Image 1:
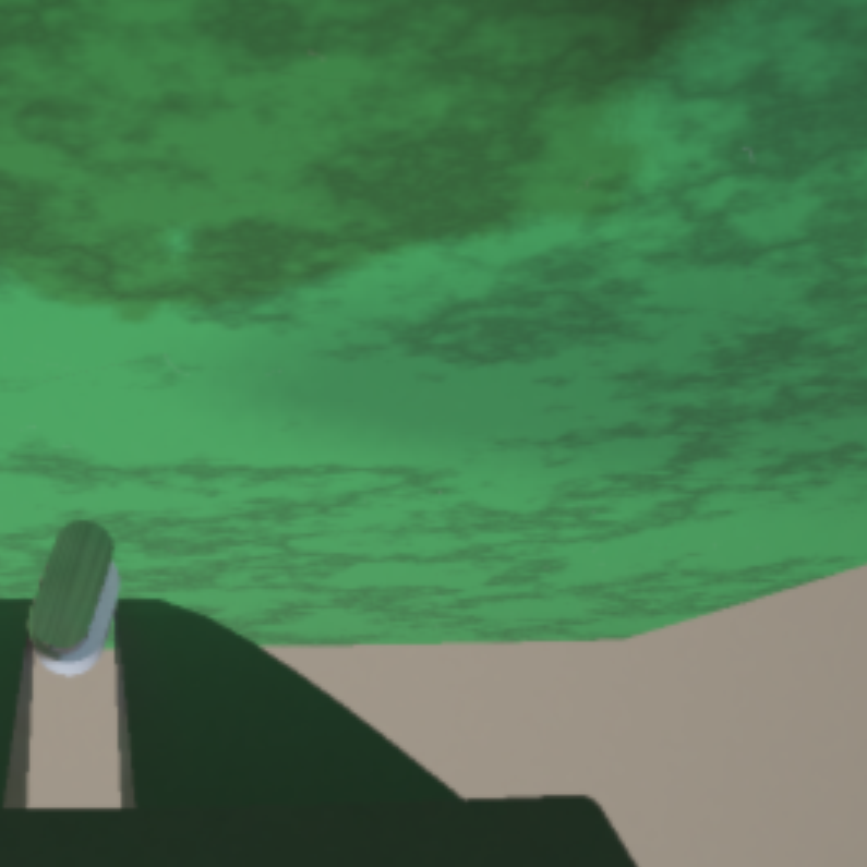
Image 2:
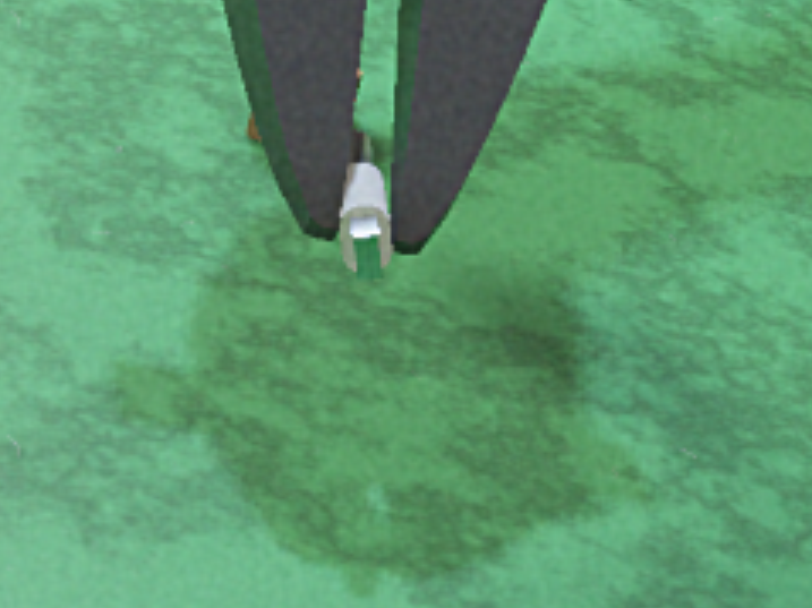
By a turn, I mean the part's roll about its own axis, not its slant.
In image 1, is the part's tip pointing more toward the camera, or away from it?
away

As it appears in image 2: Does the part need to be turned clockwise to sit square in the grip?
yes

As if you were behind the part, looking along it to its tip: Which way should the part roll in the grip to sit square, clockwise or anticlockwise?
anticlockwise

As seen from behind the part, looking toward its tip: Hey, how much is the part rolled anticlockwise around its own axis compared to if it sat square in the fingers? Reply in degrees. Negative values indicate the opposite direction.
-18
